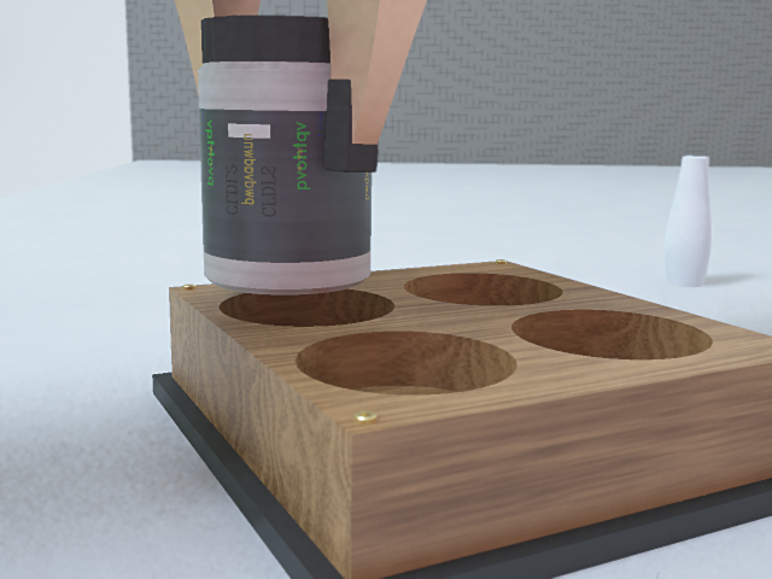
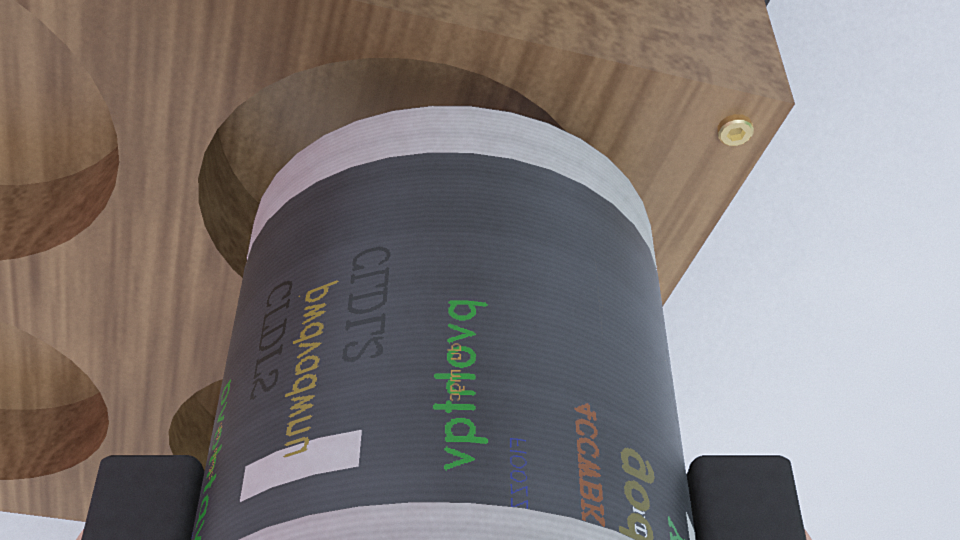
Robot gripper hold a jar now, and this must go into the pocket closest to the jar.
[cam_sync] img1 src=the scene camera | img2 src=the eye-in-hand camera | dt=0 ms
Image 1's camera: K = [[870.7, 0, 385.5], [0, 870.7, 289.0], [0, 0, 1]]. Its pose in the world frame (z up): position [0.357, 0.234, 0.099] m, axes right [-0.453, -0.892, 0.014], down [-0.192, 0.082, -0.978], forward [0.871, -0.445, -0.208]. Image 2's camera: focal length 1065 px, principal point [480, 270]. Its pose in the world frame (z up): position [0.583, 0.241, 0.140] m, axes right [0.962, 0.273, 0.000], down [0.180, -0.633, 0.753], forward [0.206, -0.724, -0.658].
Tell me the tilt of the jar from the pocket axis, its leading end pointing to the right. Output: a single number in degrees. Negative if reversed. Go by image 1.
0

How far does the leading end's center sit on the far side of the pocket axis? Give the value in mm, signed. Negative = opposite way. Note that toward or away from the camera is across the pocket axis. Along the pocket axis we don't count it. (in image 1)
5

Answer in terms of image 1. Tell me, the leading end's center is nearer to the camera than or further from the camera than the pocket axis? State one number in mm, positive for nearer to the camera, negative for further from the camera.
-5
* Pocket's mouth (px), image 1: [307, 304]
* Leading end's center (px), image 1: [288, 278]
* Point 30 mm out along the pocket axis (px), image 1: [307, 207]
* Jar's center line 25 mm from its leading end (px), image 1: [287, 198]
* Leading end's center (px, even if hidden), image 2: [453, 247]
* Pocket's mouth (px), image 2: [398, 216]
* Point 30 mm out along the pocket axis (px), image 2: [385, 398]
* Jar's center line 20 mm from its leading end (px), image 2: [450, 371]
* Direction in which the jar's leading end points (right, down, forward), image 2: [0.00, -0.75, 0.66]
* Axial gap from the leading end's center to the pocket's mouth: 7 mm
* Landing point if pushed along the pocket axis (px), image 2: [454, 207]
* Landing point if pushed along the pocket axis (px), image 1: [288, 301]
